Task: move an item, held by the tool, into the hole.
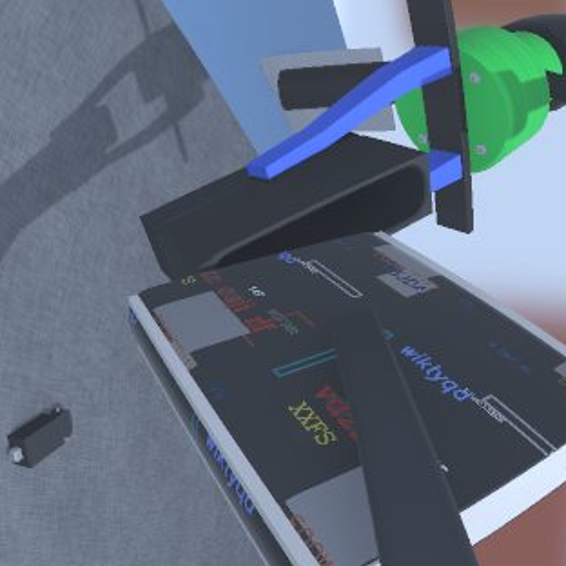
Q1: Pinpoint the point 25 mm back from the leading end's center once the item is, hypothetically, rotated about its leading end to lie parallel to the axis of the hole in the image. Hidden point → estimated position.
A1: [318, 322]
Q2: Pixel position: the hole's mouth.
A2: [332, 232]
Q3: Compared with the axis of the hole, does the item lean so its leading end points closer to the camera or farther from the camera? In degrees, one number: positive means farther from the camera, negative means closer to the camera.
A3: 1
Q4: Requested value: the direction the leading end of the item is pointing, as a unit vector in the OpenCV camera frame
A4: [-0.41, -0.51, 0.75]
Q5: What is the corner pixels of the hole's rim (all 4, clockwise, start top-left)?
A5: [206, 266], [423, 160], [428, 209], [225, 319]
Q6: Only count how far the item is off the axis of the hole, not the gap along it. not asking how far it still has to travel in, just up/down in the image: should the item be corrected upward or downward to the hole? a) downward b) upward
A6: b
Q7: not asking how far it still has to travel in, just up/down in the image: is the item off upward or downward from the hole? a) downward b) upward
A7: a
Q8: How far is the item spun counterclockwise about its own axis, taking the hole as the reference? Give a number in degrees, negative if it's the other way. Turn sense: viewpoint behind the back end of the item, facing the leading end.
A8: -12
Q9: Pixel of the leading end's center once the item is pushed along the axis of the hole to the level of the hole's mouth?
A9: [260, 279]
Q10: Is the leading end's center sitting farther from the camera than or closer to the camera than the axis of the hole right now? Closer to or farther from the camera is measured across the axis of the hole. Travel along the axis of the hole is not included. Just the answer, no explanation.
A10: closer
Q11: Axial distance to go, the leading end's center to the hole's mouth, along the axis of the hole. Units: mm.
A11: 4 mm
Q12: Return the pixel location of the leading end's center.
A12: [267, 283]
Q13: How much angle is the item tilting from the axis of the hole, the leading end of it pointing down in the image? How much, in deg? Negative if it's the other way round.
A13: -3
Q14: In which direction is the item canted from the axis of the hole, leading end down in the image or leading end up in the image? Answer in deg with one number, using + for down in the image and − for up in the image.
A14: -3
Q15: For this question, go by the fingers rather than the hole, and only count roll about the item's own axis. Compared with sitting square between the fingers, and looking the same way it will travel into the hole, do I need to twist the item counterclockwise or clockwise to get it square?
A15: counterclockwise
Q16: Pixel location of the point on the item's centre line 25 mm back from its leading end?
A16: [314, 326]
